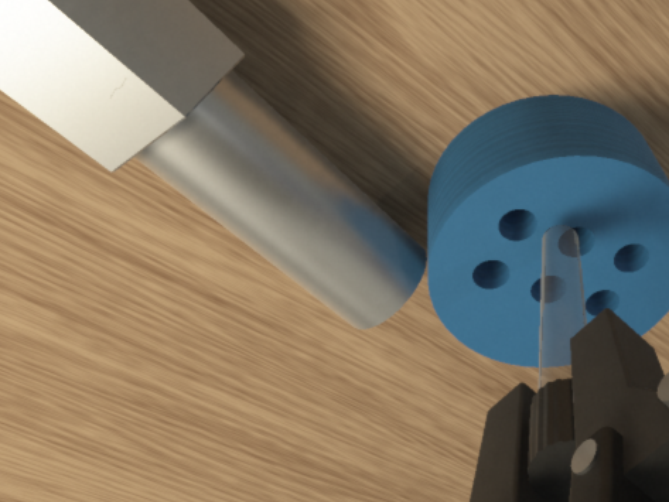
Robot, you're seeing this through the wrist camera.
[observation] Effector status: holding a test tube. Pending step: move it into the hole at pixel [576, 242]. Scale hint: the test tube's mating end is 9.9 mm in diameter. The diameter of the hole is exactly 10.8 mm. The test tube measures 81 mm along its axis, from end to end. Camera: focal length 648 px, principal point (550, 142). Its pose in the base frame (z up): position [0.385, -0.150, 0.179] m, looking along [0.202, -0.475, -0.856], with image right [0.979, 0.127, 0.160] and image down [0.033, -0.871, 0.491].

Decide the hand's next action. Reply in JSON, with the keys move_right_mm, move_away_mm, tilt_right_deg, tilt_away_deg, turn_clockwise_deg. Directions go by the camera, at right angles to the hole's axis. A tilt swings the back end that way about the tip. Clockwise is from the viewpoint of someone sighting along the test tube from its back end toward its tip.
{"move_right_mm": 4.1, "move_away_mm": 6.9, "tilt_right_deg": 6, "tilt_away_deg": 15, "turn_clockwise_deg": 0}

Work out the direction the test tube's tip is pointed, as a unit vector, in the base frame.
[0.18, -0.20, -0.96]

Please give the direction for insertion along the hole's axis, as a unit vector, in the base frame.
[0.00, 0.00, -1.00]

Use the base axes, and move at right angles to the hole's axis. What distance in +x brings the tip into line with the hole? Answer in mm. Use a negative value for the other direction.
6

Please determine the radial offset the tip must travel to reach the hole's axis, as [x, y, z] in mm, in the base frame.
[6.3, -4.9, 0.0]

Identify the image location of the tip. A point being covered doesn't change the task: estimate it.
(560, 239)

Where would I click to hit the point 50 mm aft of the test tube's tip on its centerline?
(564, 350)

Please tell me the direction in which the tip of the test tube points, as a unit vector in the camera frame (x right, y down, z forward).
[0.00, -0.29, 0.96]

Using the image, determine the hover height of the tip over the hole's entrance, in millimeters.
5 mm

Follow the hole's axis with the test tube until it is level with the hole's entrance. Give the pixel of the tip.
(557, 228)
